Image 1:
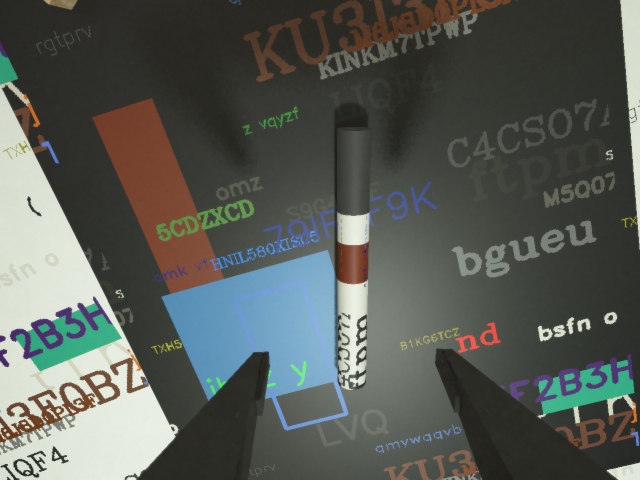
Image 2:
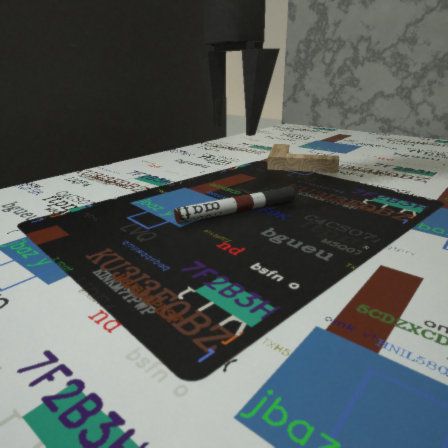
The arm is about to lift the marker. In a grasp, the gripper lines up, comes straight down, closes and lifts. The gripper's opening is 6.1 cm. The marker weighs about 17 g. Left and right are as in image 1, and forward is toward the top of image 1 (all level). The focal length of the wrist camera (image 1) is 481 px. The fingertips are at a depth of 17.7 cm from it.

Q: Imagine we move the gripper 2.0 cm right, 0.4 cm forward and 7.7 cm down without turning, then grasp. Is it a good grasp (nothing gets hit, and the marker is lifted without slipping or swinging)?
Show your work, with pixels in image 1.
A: Open fingertips: (322, 266) and (440, 264)
Their height above the table: 0.8 cm
Way in: clear.
The fingers overlap it by 0.8 cm from their tips.
Width at the pads: 1.5 cm
Once gripped, the pads press on it about 5° from head-on.
Weight: about 17 g
Center of mass: (352, 266), 0.0 cm horizontally from the middle of where it's gripped
The pads can hold that.
Answer: Yes

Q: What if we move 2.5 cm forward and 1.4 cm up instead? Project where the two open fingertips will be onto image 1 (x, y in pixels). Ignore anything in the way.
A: (262, 318) and (451, 314)

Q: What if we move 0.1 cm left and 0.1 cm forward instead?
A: (266, 357) and (432, 354)
